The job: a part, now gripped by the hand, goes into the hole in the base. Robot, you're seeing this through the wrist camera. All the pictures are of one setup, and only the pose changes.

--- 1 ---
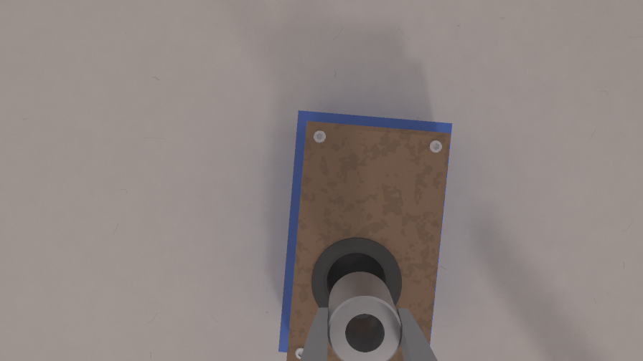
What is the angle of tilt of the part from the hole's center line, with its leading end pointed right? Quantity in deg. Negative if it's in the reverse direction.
0
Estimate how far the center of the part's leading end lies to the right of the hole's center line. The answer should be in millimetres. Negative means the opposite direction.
0.1
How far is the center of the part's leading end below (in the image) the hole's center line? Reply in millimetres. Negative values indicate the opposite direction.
-0.9

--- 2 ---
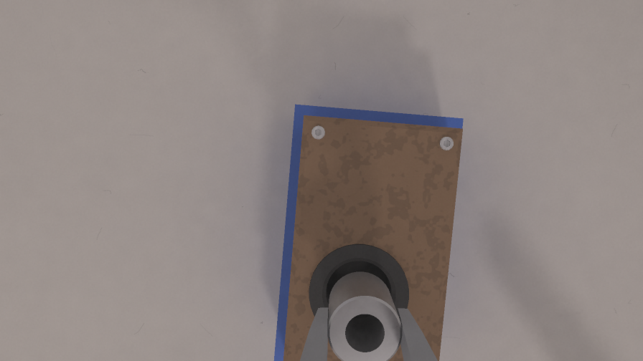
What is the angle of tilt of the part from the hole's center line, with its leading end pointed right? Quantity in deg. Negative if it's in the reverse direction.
0
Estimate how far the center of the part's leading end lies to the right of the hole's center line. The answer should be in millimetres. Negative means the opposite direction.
0.0
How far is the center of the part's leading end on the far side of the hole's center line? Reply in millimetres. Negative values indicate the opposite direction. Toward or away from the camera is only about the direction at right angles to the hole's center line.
0.0

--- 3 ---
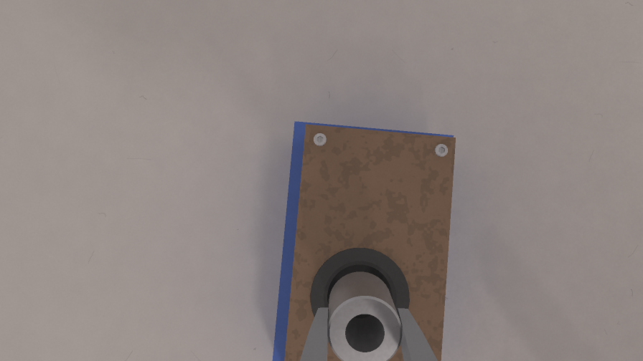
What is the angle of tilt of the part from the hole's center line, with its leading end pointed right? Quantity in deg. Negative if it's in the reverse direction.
3
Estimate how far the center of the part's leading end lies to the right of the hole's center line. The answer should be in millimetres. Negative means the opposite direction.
-1.0
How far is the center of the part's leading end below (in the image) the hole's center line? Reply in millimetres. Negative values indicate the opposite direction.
-0.1

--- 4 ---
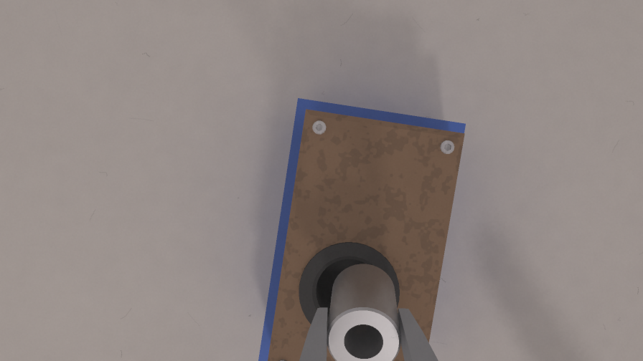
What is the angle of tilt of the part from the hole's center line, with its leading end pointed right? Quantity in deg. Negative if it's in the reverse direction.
4
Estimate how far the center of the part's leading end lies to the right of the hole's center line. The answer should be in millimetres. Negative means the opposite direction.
4.6
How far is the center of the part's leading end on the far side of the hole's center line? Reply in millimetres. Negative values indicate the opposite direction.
-1.8

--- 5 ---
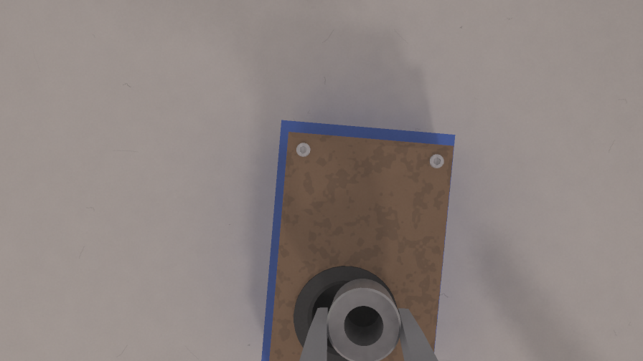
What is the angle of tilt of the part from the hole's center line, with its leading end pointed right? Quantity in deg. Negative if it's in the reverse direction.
2
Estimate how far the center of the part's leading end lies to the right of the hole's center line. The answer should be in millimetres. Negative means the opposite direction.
5.8
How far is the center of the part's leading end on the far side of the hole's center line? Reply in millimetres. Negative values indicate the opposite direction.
-2.6

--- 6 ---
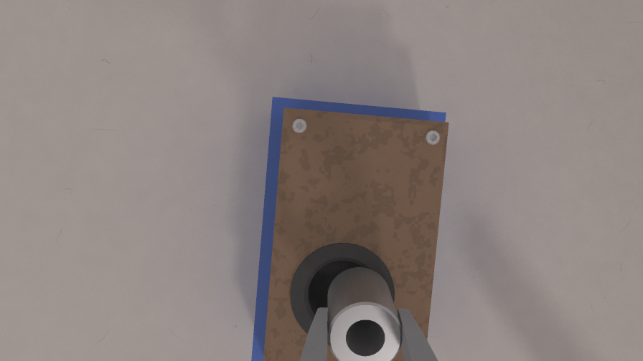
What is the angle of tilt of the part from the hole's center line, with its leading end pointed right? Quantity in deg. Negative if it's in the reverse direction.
5
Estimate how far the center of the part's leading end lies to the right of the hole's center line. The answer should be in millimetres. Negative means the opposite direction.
4.7
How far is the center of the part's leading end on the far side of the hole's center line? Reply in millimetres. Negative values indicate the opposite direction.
1.7

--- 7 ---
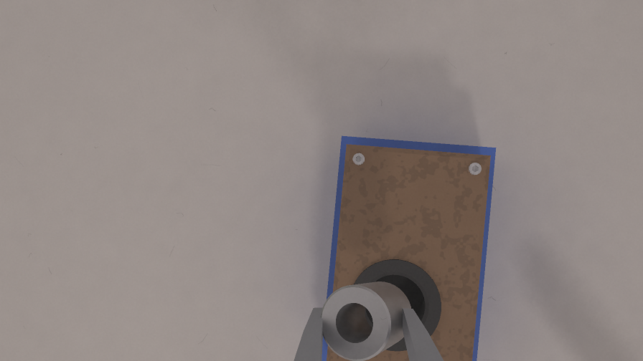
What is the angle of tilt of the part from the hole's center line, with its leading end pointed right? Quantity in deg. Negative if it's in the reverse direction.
12
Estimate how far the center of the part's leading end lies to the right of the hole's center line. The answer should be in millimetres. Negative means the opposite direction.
-3.7
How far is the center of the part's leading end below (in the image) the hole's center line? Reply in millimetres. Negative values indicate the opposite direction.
-3.6

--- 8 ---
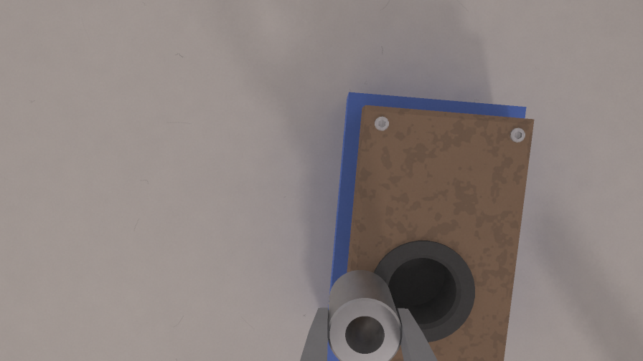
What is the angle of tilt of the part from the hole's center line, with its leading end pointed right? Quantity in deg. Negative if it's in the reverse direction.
0
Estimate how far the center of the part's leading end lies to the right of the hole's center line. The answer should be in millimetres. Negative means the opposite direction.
-19.8
